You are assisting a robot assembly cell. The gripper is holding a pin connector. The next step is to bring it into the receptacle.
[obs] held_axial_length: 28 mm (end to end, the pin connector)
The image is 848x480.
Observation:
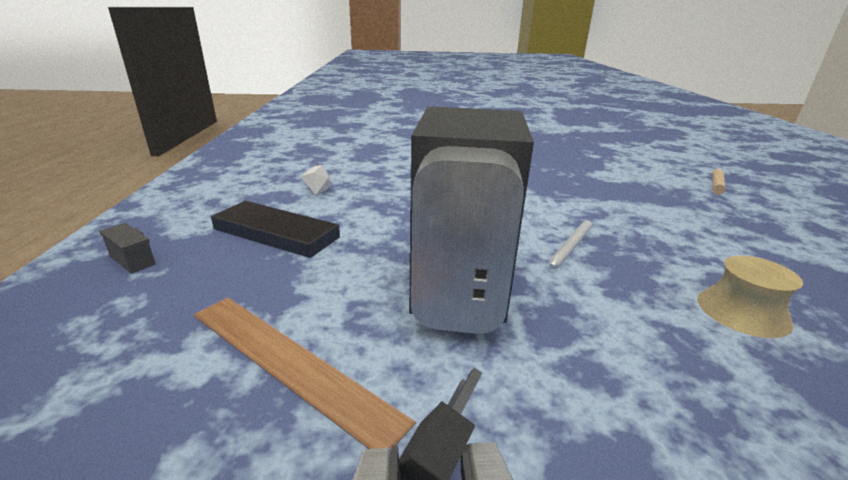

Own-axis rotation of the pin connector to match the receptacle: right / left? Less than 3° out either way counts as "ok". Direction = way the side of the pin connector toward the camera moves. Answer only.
Left

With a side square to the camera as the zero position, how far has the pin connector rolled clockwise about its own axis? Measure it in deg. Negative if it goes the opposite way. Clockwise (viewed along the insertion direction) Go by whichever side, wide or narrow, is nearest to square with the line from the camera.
9

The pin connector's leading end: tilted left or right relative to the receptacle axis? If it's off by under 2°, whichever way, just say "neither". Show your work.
Leading end at (470, 377)
20 mm back along its center line: (433, 447)
If it were straight, that would be at (468, 446)
The difference has a component of 35.9 px left
At about 4.56 px/mm, that's 35.9 / 4.56 = 7.9 mm
Its back end leans asin(7.9 / 20) = 23° that way, so its leading end points right
=> Right

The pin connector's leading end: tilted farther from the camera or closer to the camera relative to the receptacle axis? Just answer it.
Closer
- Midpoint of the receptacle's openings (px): (479, 284)
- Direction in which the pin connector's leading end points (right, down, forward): [0.50, -0.59, 0.63]
